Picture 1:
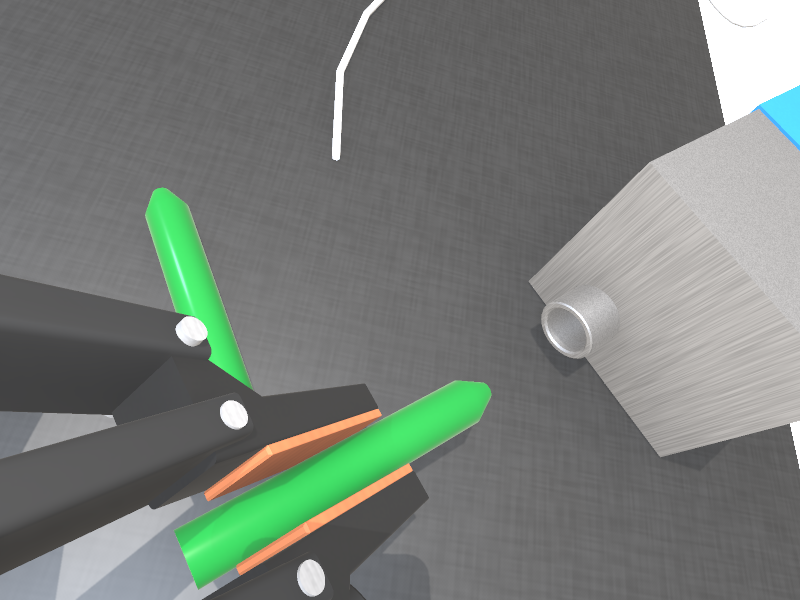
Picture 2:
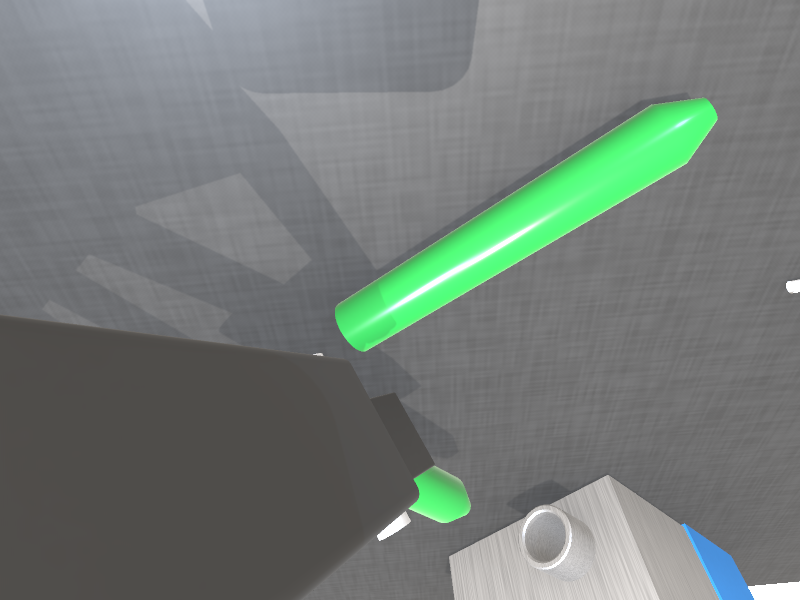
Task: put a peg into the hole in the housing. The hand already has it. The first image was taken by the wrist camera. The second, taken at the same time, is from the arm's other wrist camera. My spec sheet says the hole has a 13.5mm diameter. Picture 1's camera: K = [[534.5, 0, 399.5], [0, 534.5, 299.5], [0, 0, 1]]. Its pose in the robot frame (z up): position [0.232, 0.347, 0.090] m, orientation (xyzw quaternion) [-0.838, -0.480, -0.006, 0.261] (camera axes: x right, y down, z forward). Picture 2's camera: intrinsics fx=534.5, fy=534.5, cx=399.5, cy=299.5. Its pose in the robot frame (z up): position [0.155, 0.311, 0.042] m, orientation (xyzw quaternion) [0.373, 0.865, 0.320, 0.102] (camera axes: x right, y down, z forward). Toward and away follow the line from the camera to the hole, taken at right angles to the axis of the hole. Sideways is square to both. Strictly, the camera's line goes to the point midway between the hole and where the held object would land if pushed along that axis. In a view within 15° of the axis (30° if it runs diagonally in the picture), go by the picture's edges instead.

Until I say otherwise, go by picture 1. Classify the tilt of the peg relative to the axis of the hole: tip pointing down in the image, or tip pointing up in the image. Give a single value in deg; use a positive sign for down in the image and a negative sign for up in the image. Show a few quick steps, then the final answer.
Tip at (485, 390)
50 mm back along its center line: (305, 491)
If it were straight, that would be at (309, 505)
The difference has a component of 13.7 px up in the image
At about 5.0 px/mm, that's 13.7 / 5.0 = 2.7 mm
Its rear end leans asin(2.7 / 50) = 3° that way, so its tip points down in the image
Final answer: 3
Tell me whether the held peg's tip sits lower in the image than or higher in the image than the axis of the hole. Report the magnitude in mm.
1.6 mm lower
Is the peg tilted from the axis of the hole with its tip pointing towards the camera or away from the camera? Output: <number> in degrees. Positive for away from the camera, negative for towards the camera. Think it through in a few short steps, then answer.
Tip at (485, 390)
50 mm back along its center line: (305, 491)
If it were straight, that would be at (309, 505)
The difference has a component of 2.6 px towards the camera
At about 0.74 px/mm, that's 2.6 / 0.74 = 3.5 mm
Its rear end leans asin(3.5 / 50) = 4° that way, so its tip points away from the camera
Final answer: 4
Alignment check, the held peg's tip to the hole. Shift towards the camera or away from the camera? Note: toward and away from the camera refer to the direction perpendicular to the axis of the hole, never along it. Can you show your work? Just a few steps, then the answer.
Picture 1: tip at (485, 390), hole at (564, 331)
Picture 2: tip at (463, 506), hole at (543, 535)
Let g be the gap along the axis, d the offset away from picture 1's camera, and s the offset downward in picture 1
s ≈ 1.6 mm
In picture 1 it looks 24.1 mm out along the axis: 0.77 g + 0.64 d = 24.1
In picture 2 it looks 2.9 mm across the axis (down is positive): -0.73 d + 0.69 s = 2.9
Solving: g = 33.3 mm, d = -2.5 mm
Final answer: Away
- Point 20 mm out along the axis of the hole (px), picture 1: (514, 363)
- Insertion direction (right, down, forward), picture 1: [0.80, -0.40, 0.44]
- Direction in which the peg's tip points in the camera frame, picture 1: [0.81, -0.33, 0.49]
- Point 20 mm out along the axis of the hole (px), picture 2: (499, 512)
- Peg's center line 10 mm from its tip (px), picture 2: (439, 495)
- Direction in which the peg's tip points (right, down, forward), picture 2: [0.67, 0.50, 0.55]
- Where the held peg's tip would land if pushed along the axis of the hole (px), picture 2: (540, 546)
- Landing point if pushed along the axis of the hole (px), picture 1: (573, 332)
